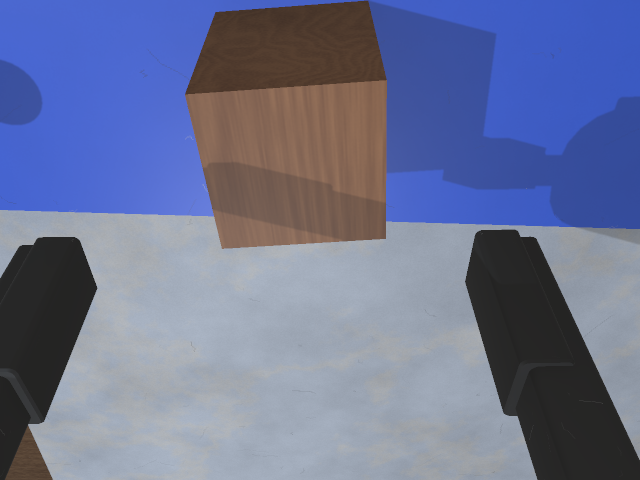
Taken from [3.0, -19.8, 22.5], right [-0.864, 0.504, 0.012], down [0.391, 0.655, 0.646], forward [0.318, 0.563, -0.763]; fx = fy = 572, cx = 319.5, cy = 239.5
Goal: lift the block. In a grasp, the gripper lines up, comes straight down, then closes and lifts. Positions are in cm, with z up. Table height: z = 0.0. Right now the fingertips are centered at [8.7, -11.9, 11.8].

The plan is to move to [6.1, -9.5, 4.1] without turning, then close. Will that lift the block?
No
